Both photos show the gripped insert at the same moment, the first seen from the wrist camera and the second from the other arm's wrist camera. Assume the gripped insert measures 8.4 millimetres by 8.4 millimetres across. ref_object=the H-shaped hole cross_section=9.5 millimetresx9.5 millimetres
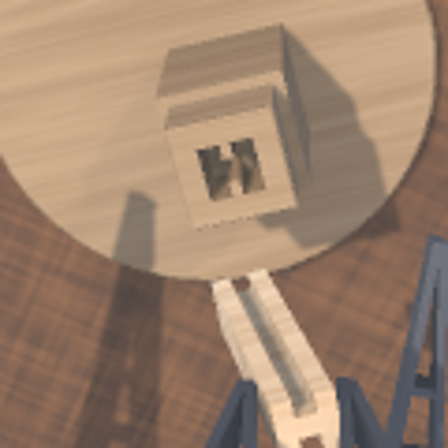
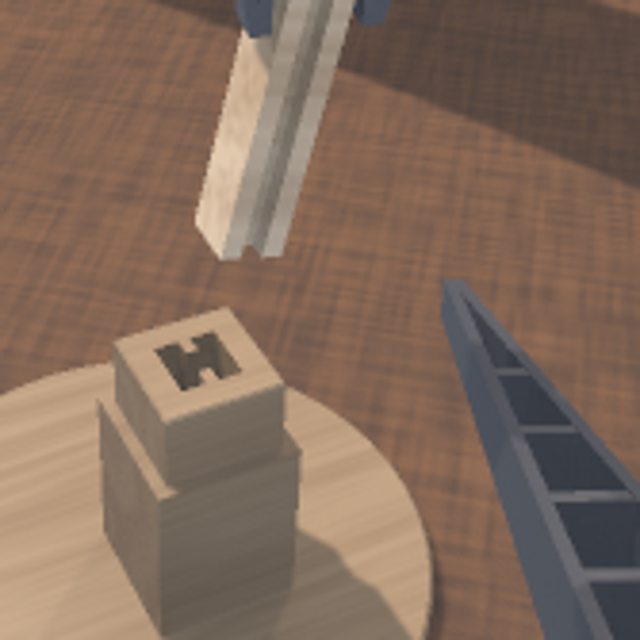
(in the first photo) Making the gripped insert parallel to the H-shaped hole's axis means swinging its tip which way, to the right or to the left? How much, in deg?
Right, 12°
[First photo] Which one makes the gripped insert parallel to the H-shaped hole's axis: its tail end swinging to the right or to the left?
Left
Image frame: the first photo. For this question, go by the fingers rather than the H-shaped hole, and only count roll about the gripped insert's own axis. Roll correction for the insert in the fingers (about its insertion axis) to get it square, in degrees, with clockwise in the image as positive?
10°
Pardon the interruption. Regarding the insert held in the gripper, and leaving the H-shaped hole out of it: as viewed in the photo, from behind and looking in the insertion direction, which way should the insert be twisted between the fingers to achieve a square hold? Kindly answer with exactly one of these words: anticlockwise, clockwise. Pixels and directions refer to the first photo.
clockwise
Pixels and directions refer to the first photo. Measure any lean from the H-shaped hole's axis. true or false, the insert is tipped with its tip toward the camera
false
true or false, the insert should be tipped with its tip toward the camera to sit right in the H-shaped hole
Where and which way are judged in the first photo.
true
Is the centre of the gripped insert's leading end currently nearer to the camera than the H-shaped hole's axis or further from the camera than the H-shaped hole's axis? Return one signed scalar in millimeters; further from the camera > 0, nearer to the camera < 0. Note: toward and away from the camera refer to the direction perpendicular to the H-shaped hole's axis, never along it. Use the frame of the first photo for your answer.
9.7
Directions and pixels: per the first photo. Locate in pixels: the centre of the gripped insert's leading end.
(243, 300)
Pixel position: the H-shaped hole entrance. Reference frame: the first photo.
(231, 170)
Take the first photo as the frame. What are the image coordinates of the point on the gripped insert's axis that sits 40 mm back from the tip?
(304, 419)
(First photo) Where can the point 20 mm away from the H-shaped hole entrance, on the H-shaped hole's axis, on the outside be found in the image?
(226, 217)
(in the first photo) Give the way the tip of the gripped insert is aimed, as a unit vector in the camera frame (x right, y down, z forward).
[-0.22, -0.36, 0.91]
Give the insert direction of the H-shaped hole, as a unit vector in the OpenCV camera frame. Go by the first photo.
[0.00, -0.42, 0.91]
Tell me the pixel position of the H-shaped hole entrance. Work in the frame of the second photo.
(198, 360)
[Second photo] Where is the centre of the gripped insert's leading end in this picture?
(237, 239)
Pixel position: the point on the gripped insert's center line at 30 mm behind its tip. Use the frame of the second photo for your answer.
(296, 21)
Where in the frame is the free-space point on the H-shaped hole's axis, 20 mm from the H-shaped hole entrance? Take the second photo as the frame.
(199, 249)
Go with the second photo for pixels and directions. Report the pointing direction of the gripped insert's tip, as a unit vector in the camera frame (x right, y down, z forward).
[-0.20, 0.85, 0.48]
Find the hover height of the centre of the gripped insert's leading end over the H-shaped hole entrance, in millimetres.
28.8 mm
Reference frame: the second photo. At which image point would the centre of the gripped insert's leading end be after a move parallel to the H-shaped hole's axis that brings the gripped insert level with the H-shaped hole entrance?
(232, 406)
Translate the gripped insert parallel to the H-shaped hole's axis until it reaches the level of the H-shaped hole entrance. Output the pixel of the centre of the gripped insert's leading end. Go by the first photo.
(248, 225)
